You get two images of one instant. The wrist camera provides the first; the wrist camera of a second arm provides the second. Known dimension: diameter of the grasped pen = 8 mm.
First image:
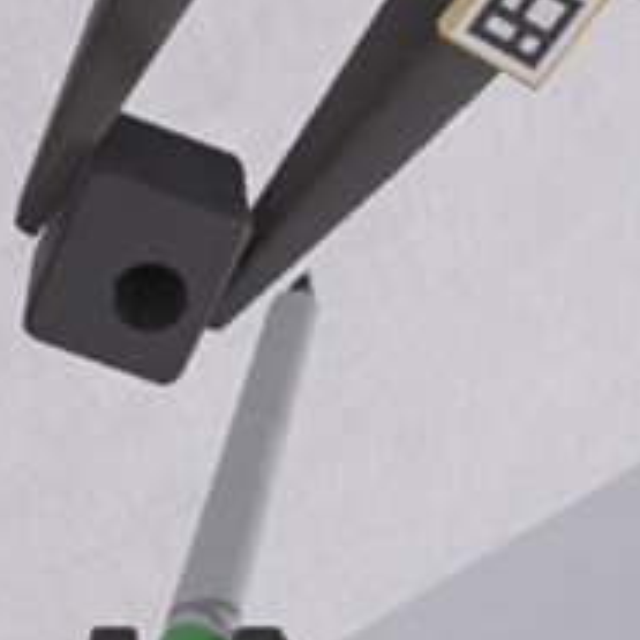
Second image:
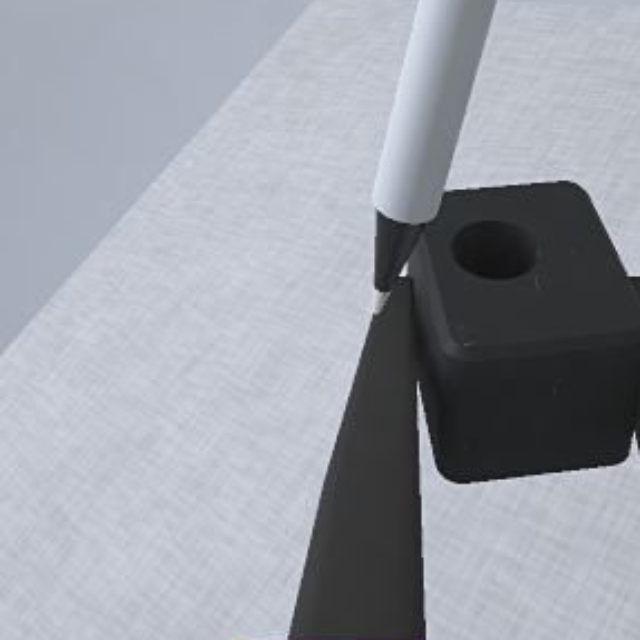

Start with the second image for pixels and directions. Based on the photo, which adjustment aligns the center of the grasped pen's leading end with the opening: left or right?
right
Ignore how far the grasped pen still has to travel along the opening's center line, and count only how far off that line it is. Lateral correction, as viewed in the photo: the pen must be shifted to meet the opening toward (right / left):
Right
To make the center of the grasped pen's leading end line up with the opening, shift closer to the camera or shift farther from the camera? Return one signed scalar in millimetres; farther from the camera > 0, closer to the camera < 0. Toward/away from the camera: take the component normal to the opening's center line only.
21
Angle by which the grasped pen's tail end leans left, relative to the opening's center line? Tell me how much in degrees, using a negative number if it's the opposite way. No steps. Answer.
-11
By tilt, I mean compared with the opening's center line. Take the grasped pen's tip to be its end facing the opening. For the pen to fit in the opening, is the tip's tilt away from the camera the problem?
No
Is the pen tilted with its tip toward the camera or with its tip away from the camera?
It's tilted 3° with its tip toward the camera.
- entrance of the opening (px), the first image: (150, 297)
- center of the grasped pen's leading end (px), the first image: (307, 270)
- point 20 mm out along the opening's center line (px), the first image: (149, 357)
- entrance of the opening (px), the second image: (494, 249)
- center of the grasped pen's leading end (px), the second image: (376, 312)
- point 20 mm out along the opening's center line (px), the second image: (503, 136)
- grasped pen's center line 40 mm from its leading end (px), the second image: (449, 33)
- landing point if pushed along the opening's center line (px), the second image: (376, 352)
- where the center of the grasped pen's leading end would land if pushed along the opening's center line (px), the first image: (304, 250)
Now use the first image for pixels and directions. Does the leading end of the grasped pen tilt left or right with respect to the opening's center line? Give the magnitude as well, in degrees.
right, 11°
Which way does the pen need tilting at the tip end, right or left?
Left
